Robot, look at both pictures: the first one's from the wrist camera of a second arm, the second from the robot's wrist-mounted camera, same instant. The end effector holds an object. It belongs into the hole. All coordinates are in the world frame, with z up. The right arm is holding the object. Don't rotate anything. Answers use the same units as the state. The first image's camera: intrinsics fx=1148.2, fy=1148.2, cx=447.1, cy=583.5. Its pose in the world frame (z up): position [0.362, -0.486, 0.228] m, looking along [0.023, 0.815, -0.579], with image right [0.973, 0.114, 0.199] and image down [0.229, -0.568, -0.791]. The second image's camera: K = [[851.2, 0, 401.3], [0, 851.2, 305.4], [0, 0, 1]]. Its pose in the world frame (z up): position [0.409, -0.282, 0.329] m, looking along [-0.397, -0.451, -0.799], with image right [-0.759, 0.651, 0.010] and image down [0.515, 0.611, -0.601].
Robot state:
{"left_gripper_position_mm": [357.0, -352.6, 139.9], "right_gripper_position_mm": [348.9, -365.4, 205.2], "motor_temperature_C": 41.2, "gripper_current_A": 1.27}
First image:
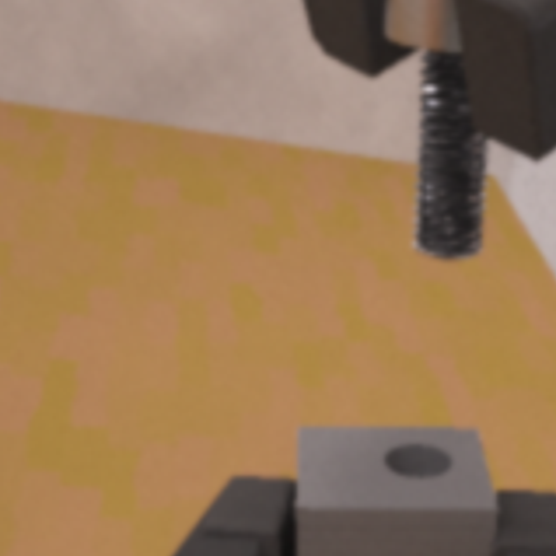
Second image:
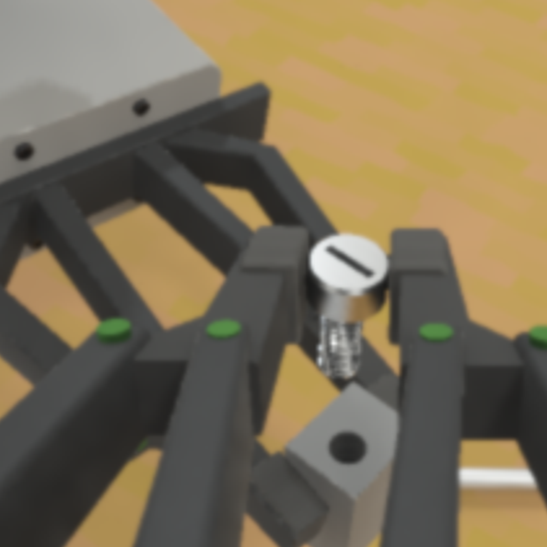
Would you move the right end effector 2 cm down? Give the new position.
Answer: [348.9, -365.4, 185.2]

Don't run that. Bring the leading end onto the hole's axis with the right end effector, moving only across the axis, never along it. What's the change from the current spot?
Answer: [-2.4, 3.2, -0.3]
